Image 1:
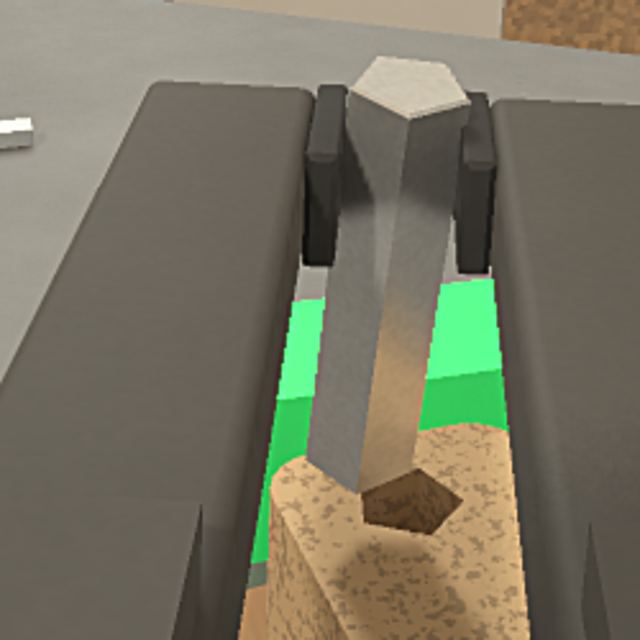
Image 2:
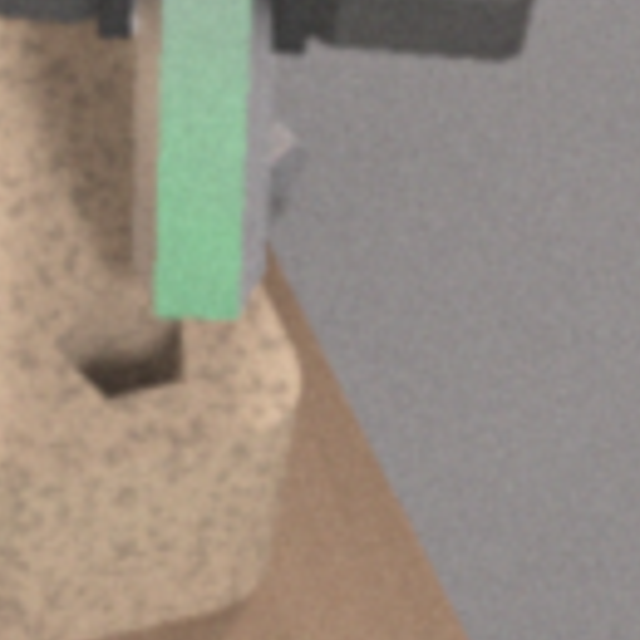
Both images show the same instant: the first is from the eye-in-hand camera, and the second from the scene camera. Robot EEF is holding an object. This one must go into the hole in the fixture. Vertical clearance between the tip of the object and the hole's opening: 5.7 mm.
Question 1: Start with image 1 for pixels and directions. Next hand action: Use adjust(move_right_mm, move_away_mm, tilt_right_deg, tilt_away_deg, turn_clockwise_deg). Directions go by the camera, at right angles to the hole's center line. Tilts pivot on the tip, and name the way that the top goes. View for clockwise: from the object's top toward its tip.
adjust(4.6, 1.9, -4, 10, -24)
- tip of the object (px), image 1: (358, 455)
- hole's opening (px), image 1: (407, 501)
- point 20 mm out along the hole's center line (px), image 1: (420, 300)
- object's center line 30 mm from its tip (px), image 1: (399, 167)
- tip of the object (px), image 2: (198, 283)
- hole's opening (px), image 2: (125, 345)
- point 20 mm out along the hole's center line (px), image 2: (147, 170)
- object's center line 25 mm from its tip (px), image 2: (207, 7)
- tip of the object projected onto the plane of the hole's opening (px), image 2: (191, 331)
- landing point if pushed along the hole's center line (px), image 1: (355, 511)
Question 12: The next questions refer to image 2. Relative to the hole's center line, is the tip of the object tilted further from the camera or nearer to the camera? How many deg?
nearer, 9.3 degrees
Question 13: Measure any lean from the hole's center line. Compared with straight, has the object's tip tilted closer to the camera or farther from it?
Closer to the camera.
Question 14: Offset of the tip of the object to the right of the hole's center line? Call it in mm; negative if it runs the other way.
4
